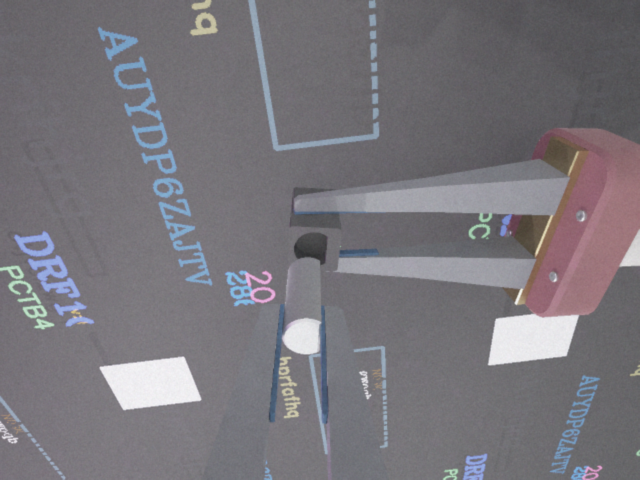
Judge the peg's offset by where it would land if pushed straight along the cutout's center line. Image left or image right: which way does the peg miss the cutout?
Image left
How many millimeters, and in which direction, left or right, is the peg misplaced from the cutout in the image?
2 mm, left
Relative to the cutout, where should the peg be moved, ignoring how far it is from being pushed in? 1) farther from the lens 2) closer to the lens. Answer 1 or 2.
1
